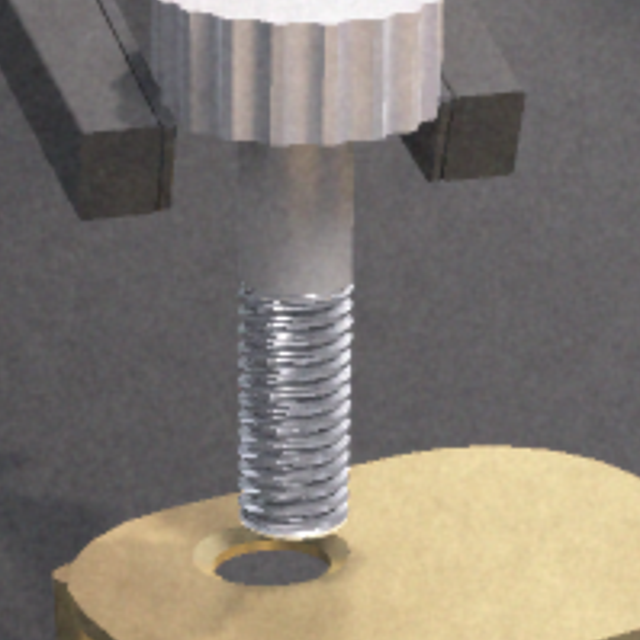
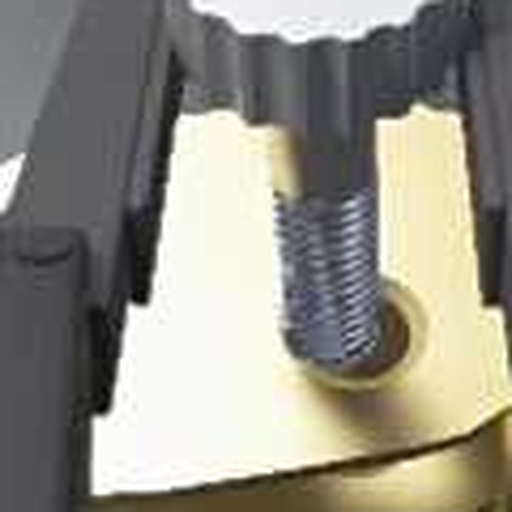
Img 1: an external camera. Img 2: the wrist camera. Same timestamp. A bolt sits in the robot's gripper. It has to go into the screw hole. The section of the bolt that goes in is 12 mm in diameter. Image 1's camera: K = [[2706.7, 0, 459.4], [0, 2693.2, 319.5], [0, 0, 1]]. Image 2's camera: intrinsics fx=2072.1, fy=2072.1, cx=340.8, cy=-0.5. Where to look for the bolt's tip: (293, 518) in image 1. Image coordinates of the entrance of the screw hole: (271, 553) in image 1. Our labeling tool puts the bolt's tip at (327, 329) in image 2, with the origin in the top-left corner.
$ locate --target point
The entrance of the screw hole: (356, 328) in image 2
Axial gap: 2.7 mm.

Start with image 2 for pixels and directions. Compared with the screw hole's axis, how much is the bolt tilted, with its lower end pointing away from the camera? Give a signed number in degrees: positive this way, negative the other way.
-2
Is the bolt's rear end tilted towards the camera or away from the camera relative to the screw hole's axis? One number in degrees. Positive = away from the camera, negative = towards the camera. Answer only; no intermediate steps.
+2
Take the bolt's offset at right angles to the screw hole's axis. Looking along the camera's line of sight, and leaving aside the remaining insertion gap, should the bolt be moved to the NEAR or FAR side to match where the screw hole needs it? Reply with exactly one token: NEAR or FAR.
FAR
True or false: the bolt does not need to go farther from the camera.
False
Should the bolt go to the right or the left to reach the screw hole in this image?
The right
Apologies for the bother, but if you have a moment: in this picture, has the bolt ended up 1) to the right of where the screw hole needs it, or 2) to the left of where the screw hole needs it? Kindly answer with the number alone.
2
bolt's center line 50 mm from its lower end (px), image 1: (297, 64)
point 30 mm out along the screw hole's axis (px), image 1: (265, 284)
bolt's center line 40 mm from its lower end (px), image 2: (319, 72)
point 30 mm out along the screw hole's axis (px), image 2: (357, 151)
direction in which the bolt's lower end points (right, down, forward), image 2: [0.02, 0.74, 0.68]
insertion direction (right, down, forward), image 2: [0.00, 0.71, 0.70]
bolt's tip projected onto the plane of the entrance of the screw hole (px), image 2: (327, 343)
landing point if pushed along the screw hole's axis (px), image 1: (293, 541)
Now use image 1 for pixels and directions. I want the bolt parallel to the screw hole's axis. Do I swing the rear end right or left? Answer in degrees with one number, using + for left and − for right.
+1
